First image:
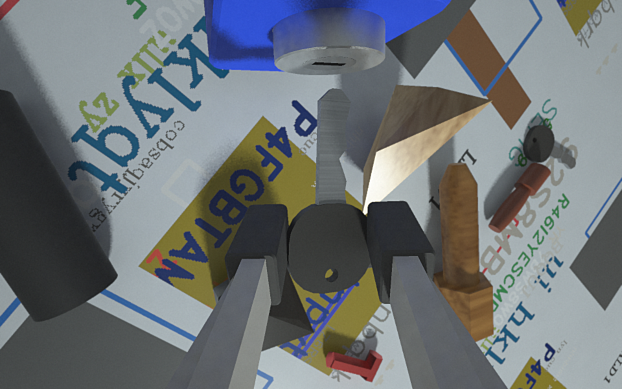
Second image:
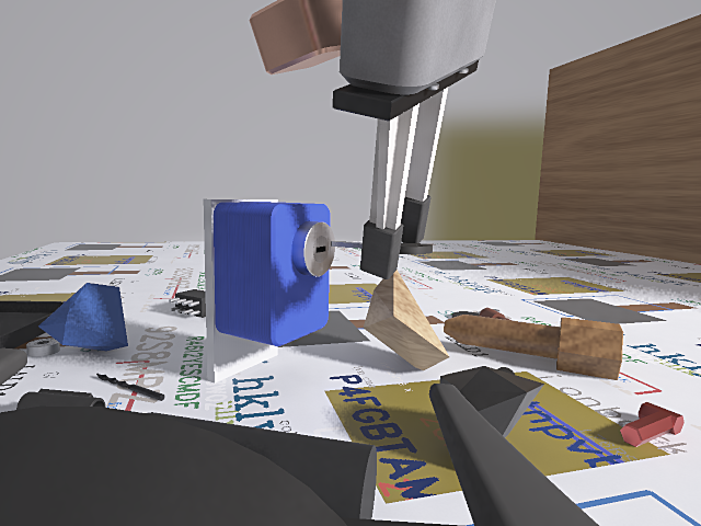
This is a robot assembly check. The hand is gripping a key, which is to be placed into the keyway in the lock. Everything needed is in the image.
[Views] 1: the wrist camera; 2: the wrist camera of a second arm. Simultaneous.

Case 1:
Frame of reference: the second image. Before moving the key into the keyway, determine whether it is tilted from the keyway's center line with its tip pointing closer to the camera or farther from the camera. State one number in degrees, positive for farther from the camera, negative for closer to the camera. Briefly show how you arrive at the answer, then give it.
Tip at (332, 243)
50 mm back along its center line: (418, 249)
If it were straight, that would be at (421, 251)
The difference has a component of 3.0 px closer to the camera
At about 0.79 px/mm, that's 3.0 / 0.79 = 3.8 mm
Its rear end leans asin(3.8 / 50) = 4° that way, so its tip points farther from the camera
=> 4
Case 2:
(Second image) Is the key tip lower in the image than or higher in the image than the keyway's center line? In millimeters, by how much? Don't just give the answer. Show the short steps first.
Tip at (332, 243), keyway at (320, 249)
Gap along the axis ≈ 7.3 mm
Pushed straight in, it lands at (320, 242)
Its miss has a component of 7.0 px up in the image
Scale that way ≈ 1.86 px/mm
Offset = 7.0 / 1.86 = 3.8 mm
=> higher, 3.8 mm
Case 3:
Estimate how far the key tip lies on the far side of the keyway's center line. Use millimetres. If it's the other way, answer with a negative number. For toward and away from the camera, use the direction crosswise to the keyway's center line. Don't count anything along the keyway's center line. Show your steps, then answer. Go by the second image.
The second image: tip at (332, 243), keyway at (320, 249)
The first image: tip at (334, 89), keyway at (329, 63)
Let g be the gap along the axis, d the offset away from the second image's camera, and s the offset downward in the second image
s ≈ -3.8 mm
In the second image it looks 5.6 mm out along the axis: 0.83 g + 0.56 d + 0.01 s = 5.6
In the first image it looks 1.3 mm across the axis (right is positive): 0.86 d - 0.51 s = 1.3
Solving: g = 7.3 mm, d = -0.7 mm
=> -0.7
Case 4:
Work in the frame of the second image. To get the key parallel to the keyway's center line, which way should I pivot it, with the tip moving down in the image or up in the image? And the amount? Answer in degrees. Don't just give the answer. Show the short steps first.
Tip at (332, 243)
50 mm back along its center line: (418, 249)
If it were straight, that would be at (421, 251)
The difference has a component of 1.8 px up in the image
At about 2.13 px/mm, that's 1.8 / 2.13 = 0.8 mm
Its rear end leans asin(0.8 / 50) = 1° that way, so its tip points down in the image
=> up, 1 degree
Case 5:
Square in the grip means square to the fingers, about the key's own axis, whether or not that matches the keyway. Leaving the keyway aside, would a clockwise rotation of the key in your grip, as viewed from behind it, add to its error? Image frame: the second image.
Yes
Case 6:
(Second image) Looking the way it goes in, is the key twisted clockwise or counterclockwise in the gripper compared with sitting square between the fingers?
It's twisted clockwise in the gripper.
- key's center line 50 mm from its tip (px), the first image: (329, 271)
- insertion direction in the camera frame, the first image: [-0.04, -0.98, -0.17]
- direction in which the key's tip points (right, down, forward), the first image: [0.02, -0.99, -0.12]
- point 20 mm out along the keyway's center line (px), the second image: (352, 252)
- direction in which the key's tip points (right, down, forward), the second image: [-0.81, -0.08, 0.58]
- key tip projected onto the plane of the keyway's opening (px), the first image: (334, 60)
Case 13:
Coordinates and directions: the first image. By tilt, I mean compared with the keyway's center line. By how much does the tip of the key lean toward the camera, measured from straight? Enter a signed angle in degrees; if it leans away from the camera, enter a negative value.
-3°
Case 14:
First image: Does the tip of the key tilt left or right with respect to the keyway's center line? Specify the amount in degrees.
right, 3 degrees
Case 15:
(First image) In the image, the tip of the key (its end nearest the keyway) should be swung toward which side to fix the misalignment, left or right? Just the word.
left
